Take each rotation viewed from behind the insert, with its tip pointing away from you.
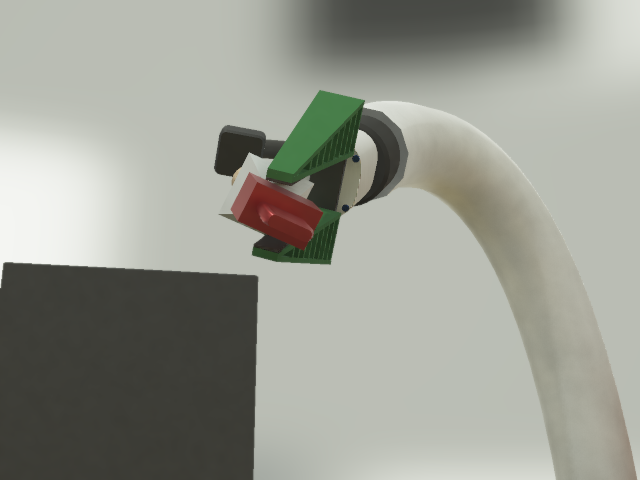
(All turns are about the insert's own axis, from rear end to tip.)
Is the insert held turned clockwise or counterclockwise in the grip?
counterclockwise
